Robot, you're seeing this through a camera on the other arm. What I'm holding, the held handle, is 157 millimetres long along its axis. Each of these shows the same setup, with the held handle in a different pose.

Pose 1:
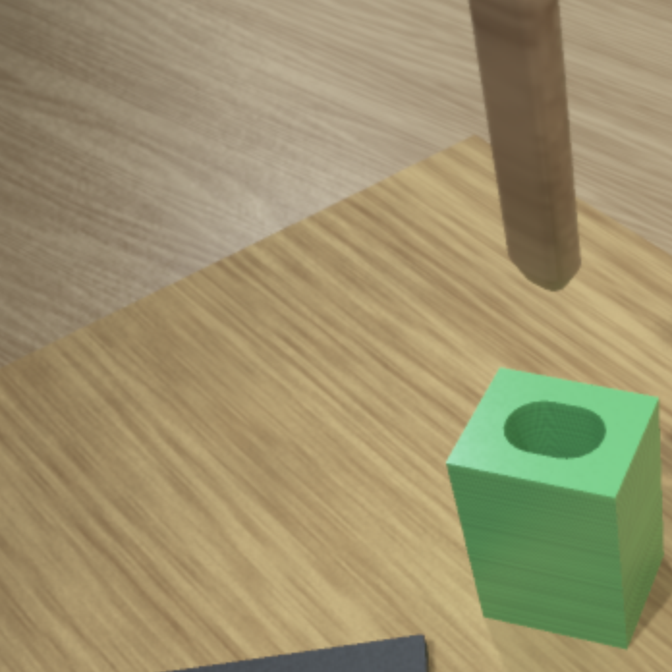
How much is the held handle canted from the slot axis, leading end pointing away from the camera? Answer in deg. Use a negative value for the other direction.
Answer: 8.0
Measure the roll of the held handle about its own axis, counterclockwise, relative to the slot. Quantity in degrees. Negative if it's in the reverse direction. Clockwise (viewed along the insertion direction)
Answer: -16.4
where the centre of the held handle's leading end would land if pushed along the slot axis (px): (562,405)
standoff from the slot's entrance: 26 mm

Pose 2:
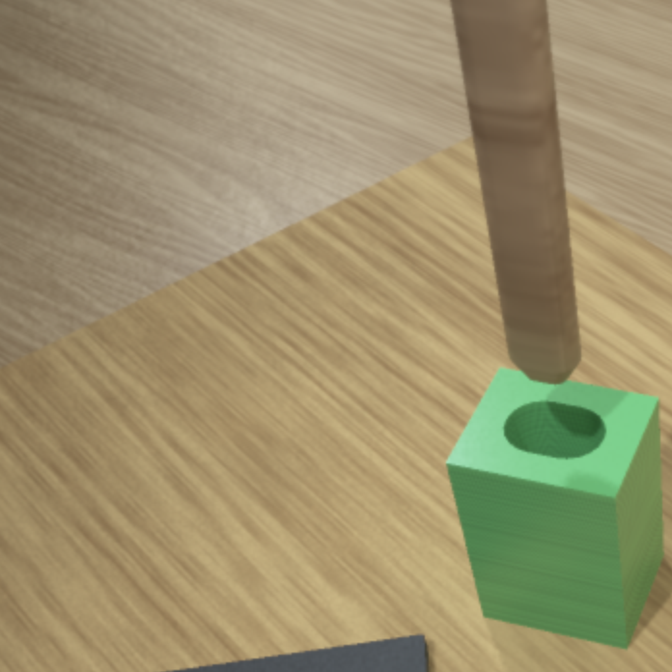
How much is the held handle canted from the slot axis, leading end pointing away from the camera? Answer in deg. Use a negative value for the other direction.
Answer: 0.0
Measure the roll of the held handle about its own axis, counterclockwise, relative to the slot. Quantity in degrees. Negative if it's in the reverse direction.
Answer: 0.0
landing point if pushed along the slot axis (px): (554,429)
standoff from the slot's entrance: 12 mm

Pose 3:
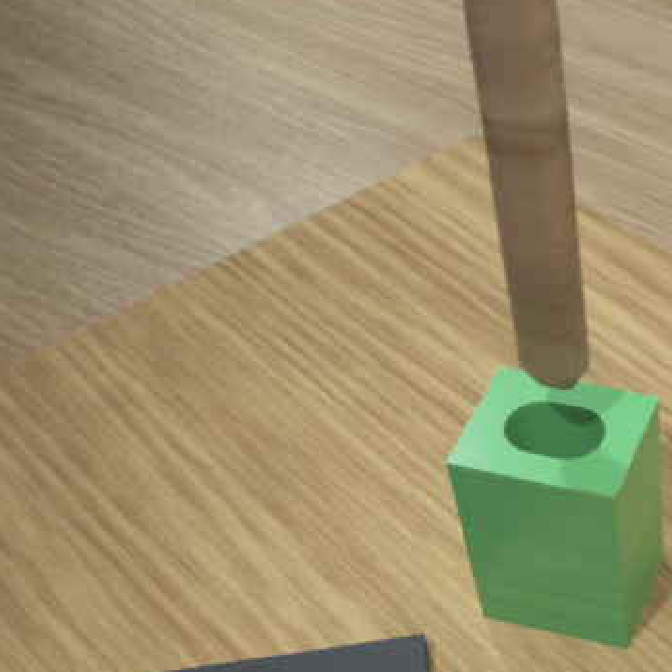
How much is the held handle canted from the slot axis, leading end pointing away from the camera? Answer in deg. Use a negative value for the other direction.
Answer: 0.0
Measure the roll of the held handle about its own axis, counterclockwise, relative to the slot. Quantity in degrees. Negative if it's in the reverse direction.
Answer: 0.0
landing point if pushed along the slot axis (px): (561,418)
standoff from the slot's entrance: 9 mm

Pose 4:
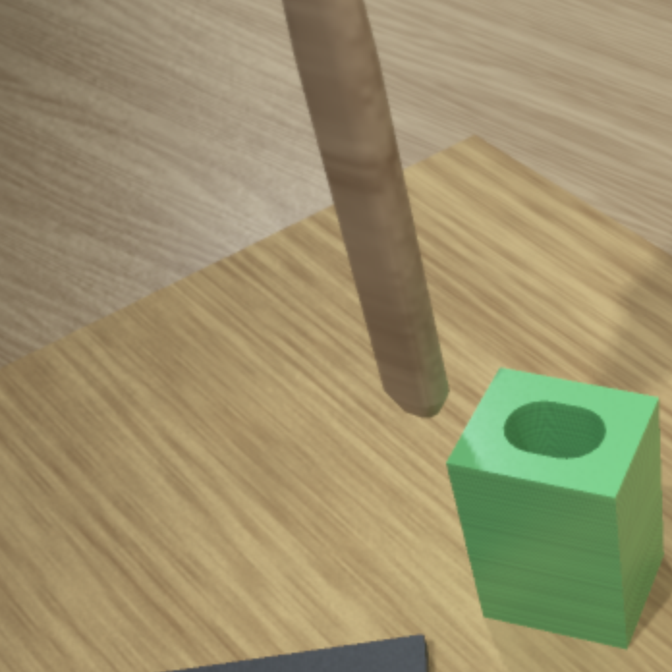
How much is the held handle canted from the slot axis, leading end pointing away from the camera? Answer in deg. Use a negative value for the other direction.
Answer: -3.1
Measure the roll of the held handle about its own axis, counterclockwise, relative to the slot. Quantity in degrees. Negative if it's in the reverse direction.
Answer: -11.3
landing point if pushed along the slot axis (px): (422,416)
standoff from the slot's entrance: 2 mm

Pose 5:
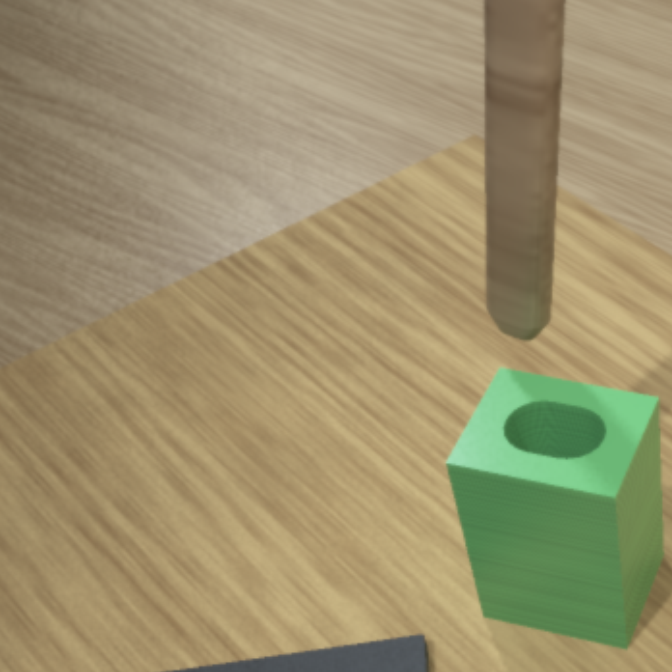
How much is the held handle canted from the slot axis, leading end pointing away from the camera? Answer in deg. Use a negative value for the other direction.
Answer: -2.4
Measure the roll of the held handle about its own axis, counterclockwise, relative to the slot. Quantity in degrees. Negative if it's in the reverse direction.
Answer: -6.8
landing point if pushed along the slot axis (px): (520,344)
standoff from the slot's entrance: 3 mm

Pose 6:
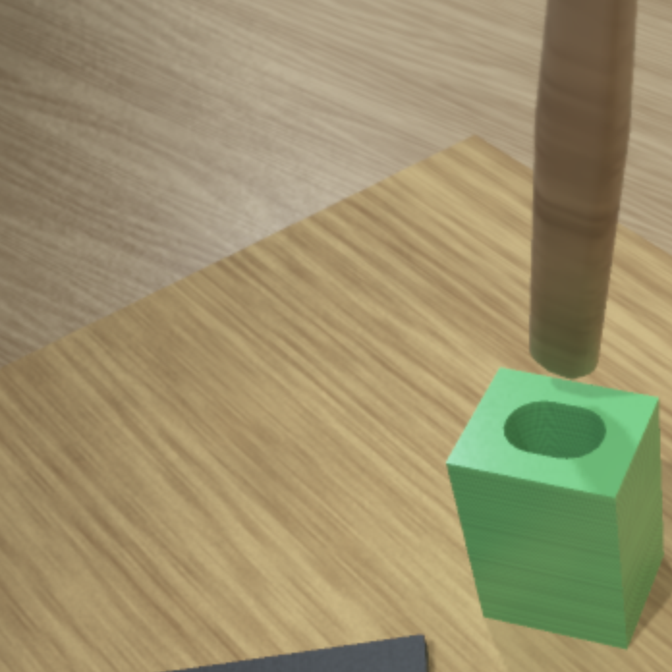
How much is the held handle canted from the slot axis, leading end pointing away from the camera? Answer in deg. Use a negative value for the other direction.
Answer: 20.8
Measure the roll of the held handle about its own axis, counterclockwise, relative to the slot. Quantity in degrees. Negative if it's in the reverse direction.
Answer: 0.0
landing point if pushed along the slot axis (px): (565,389)
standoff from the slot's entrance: 5 mm

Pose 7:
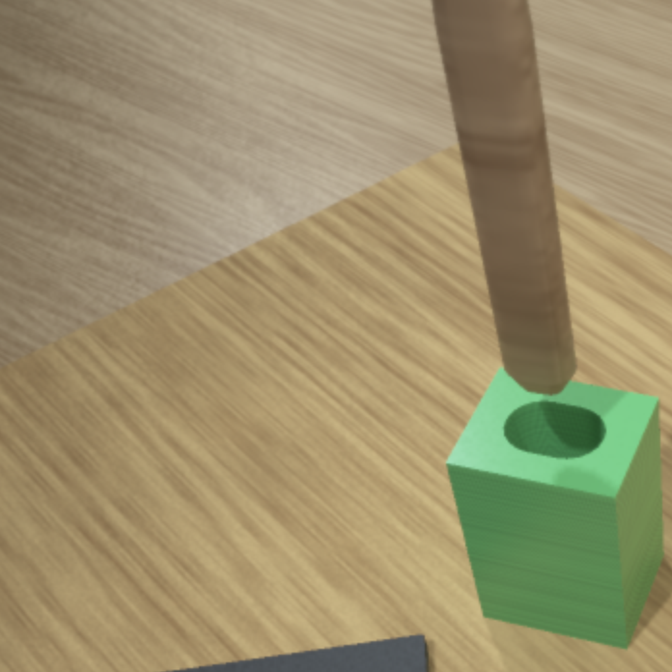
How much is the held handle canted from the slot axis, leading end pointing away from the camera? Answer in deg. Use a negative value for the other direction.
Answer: 2.6
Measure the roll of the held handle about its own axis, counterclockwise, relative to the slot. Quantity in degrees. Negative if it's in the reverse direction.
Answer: 2.5
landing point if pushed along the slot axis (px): (549,431)
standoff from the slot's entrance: 10 mm

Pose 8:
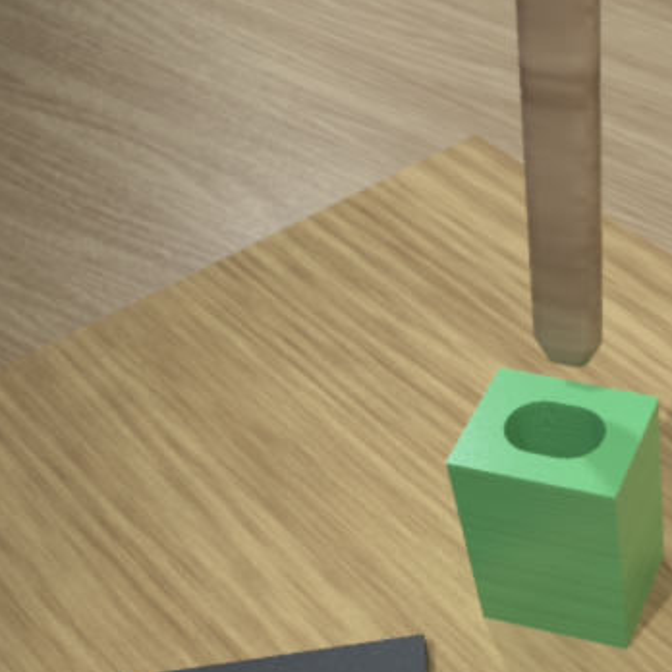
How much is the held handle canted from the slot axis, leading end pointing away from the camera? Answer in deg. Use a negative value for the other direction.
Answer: -10.6
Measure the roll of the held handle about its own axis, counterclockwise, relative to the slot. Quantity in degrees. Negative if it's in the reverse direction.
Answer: -3.8
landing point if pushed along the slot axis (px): (572,394)
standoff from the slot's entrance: 8 mm
